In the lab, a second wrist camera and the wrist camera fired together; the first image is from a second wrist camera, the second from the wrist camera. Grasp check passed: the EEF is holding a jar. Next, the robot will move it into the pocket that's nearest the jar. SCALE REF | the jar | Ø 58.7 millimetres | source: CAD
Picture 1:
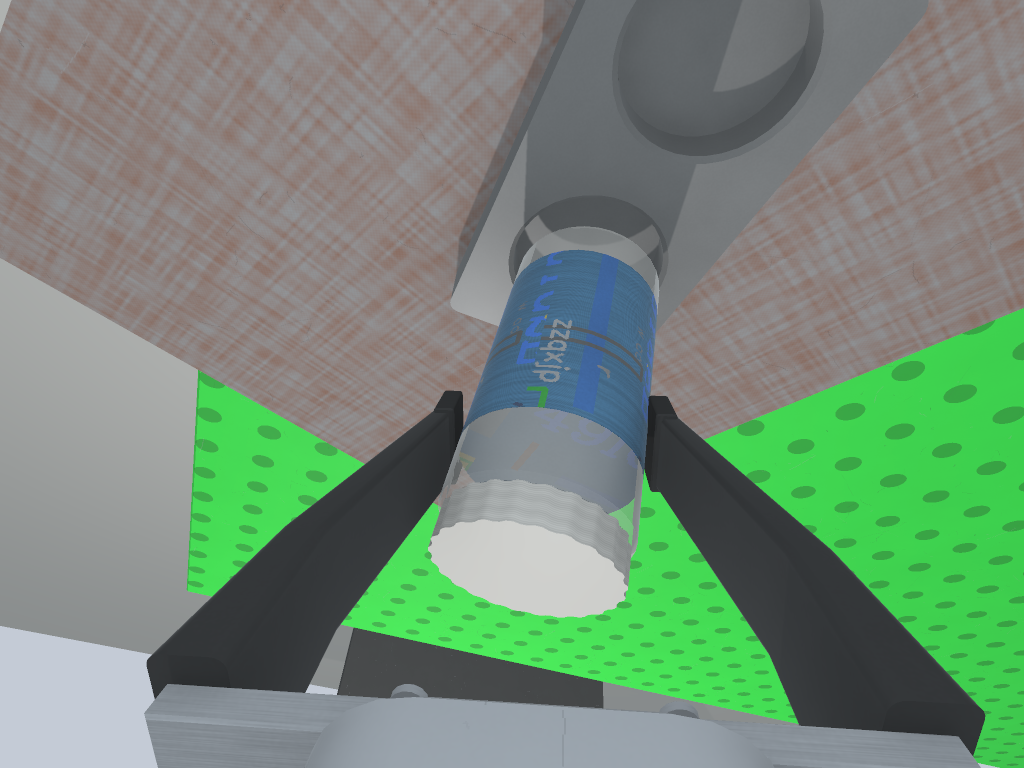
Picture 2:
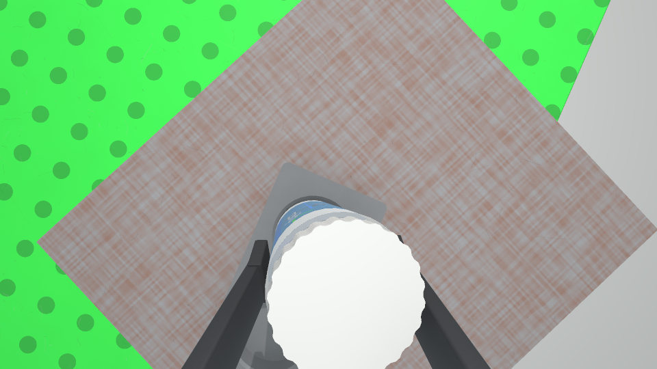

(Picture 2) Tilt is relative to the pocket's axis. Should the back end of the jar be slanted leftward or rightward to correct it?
It should be slanted leftward.

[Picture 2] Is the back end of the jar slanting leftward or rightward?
It slants rightward.

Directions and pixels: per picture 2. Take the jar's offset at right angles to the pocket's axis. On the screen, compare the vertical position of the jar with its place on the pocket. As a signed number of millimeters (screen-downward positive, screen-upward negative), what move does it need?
+1.3 mm

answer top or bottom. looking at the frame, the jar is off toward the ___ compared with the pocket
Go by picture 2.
top
